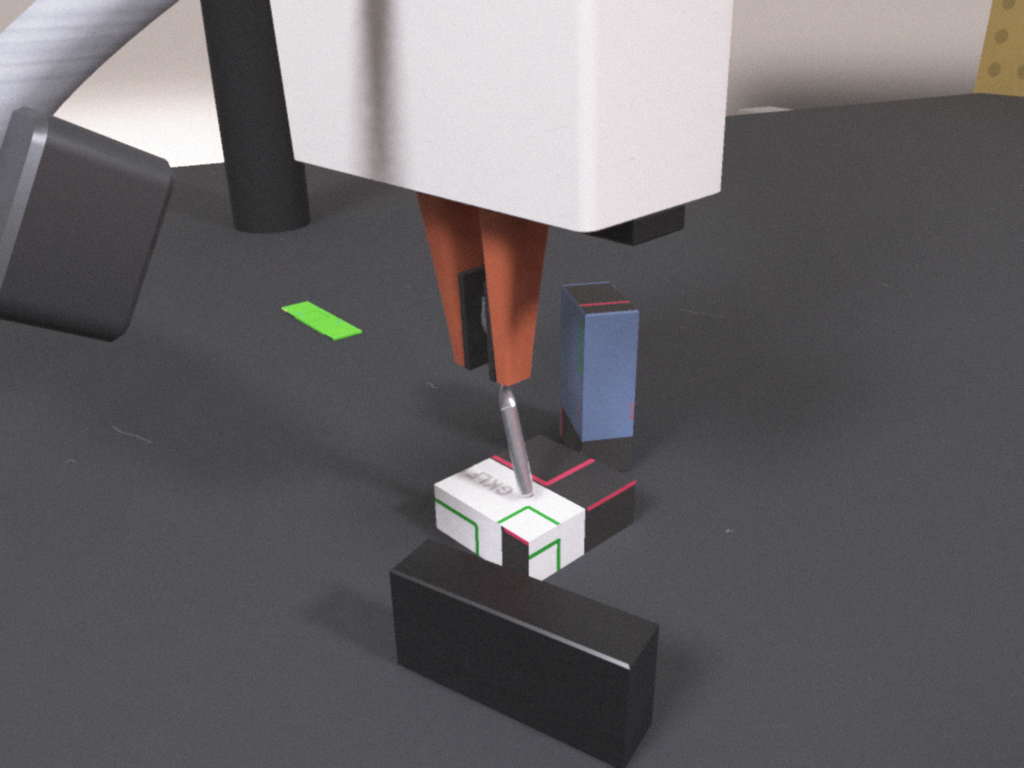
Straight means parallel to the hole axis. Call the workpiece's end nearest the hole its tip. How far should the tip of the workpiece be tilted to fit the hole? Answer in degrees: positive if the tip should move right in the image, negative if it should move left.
-11.3°
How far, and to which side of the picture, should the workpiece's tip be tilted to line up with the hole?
11.3° to the left
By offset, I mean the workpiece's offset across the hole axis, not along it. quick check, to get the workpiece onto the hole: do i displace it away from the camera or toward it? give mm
away from the camera, 4.4 mm
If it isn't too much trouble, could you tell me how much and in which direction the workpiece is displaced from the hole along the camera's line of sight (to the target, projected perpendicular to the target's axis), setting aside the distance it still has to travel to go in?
4.4 mm toward the camera
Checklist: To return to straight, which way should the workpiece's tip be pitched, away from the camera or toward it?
The tip should be pitched 17.0° away from the camera.
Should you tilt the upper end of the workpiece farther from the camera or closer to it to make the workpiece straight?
closer
